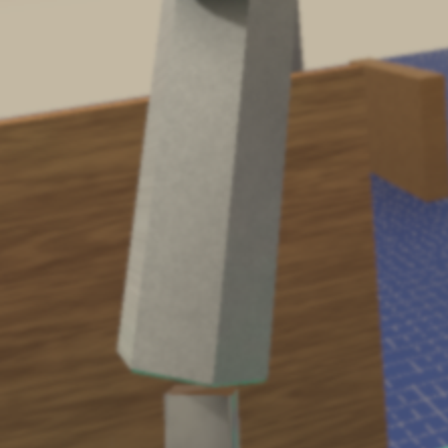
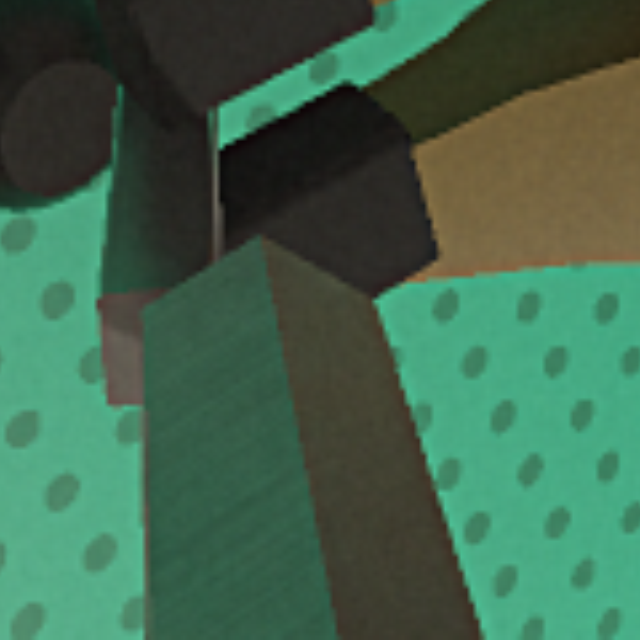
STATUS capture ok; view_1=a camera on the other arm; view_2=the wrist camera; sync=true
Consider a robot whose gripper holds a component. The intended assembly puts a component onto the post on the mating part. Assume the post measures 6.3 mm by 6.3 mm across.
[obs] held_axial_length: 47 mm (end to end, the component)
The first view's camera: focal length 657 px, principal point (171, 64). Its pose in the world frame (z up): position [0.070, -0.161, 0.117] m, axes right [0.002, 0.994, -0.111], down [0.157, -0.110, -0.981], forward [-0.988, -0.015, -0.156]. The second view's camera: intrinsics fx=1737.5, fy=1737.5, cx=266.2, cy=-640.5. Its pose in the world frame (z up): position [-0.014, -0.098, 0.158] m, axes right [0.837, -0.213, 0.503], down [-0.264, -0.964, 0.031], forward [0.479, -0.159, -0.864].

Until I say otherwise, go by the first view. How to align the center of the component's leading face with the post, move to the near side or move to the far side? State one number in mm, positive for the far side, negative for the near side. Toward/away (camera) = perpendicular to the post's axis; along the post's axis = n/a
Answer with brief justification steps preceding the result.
The first view: leading end at (189, 368), post at (202, 390)
The second view: leading end at (258, 372), post at (160, 345)
Let g be the gap along the axis, d the offset away from the first view's camera, and s the offset to the right in the first view
s ≈ -1.2 mm
In the first view it looks 1.8 mm out along the axis: 0.99 g + 0.13 d = 1.8
In the second view it looks 5.2 mm across the axis (right is positive): -0.96 d - 0.27 s = 5.2
Solving: g = 2.5 mm, d = -5.1 mm
=> 5.1
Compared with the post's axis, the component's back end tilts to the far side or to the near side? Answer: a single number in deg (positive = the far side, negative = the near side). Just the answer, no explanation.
-5
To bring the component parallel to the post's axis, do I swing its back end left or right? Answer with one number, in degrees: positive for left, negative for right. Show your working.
Leading end at (189, 368)
30 mm back along its center line: (222, 49)
If it were straight, that would be at (184, 55)
The difference has a component of 37.5 px right
At about 9.67 px/mm, that's 37.5 / 9.67 = 3.9 mm
Its back end leans asin(3.9 / 30) = 7° that way, so its leading end points left
=> 7
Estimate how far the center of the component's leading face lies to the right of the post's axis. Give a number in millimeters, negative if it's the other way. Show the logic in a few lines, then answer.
Leading end at (189, 368), post at (202, 390)
Gap along the axis ≈ 2.5 mm
Pushed straight on, it lands at (189, 398)
Its miss has a component of 12.6 px left
Scale that way ≈ 10.72 px/mm
Offset = 12.6 / 10.72 = 1.2 mm
=> -1.2
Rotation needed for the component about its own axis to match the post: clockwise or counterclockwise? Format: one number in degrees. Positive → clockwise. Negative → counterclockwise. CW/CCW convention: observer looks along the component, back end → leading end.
24
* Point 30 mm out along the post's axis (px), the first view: (196, 91)
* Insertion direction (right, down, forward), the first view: [0.01, 0.95, -0.32]
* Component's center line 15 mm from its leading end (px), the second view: (286, 541)
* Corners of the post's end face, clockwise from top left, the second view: (95, 295), (213, 282), (224, 395), (106, 408)
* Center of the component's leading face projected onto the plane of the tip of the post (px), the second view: (257, 342)
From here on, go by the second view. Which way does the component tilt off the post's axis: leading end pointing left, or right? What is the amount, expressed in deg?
Left, 3°
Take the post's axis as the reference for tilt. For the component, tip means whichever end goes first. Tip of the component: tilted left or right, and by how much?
Left by 3°
